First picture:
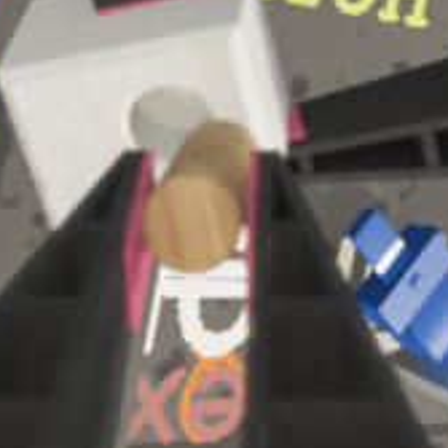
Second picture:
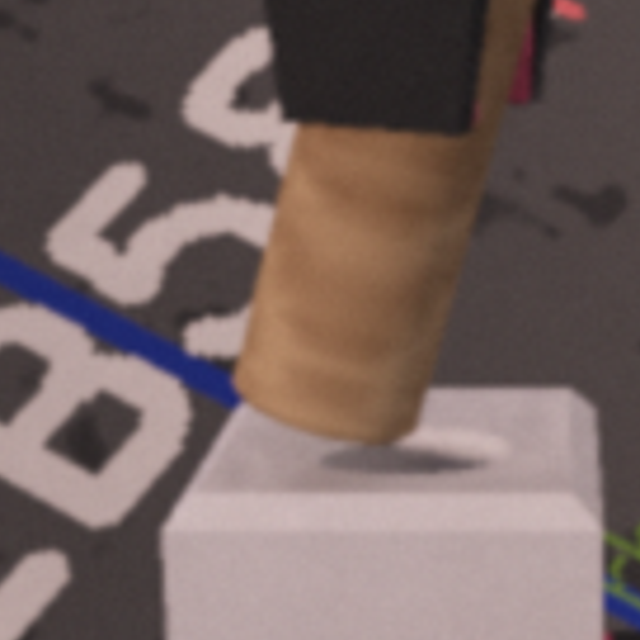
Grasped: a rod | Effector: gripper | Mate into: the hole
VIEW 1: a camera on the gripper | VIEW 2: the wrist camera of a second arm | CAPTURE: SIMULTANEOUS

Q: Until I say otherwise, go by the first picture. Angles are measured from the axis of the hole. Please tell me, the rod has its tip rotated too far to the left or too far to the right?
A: Too far to the right.
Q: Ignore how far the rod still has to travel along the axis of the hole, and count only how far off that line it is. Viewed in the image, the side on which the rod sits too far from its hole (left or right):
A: Right
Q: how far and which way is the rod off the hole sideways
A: 7.9 mm right
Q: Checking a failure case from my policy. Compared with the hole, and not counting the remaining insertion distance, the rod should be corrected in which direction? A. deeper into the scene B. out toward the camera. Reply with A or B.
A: B
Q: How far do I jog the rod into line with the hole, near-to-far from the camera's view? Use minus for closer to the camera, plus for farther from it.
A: -1.6 mm
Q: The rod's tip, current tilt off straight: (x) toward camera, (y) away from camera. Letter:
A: y
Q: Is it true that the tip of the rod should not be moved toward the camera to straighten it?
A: No
